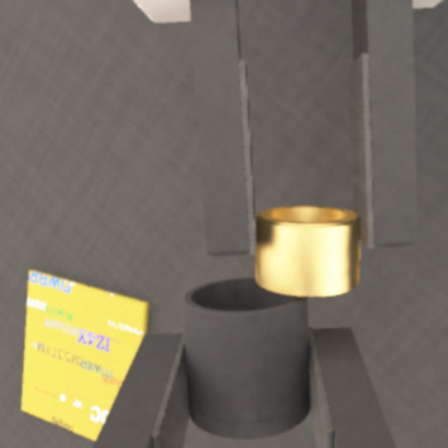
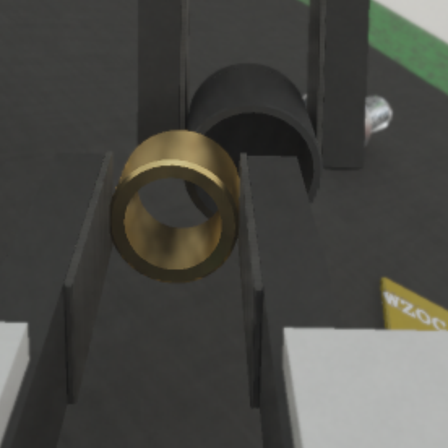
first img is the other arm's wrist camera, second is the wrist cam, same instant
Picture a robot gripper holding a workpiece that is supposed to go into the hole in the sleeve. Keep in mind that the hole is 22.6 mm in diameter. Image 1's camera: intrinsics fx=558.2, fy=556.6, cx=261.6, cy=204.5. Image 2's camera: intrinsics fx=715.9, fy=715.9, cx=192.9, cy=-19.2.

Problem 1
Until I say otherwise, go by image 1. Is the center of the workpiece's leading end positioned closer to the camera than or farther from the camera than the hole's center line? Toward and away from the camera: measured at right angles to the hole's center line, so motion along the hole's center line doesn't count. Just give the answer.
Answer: Farther

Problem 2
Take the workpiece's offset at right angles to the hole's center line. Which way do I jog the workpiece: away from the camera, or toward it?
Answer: toward

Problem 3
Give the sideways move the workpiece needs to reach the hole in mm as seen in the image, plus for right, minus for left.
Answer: -13.1 mm

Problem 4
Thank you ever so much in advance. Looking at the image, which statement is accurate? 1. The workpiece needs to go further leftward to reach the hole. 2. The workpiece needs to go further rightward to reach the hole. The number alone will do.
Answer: 1

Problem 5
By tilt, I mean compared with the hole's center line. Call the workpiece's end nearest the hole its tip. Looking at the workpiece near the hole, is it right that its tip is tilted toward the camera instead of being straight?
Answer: No
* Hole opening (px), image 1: (245, 293)
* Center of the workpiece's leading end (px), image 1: (307, 279)
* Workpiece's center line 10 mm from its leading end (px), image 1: (307, 233)
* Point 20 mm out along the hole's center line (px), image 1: (241, 199)
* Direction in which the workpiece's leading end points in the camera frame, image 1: [0.00, 0.99, 0.17]
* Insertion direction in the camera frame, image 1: [0.04, 0.99, 0.14]
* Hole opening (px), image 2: (252, 170)
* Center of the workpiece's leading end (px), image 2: (180, 187)
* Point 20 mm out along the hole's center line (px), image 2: (258, 226)
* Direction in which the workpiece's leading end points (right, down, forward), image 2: [0.07, -0.15, 0.99]
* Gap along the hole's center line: 1.8 mm
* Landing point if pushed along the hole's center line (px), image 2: (181, 182)
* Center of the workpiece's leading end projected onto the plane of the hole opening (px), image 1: (307, 287)
